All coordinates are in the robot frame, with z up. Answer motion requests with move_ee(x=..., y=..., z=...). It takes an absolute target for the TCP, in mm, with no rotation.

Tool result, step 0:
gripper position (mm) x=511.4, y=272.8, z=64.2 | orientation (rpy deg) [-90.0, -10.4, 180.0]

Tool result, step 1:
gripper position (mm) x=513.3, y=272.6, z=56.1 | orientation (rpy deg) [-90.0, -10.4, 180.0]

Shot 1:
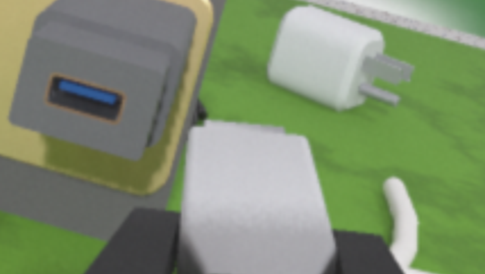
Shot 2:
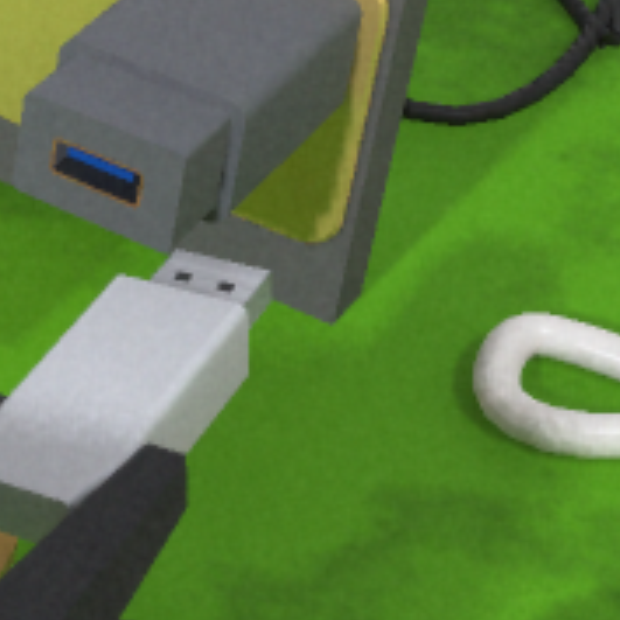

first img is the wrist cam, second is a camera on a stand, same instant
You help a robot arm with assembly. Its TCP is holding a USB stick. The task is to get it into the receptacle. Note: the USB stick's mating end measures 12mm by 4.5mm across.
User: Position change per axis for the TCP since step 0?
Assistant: x=1.9, y=-0.2, z=-8.1
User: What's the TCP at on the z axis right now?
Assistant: 56.1 mm
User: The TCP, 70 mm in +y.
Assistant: move_ee(x=513.3, y=342.6, z=56.1)
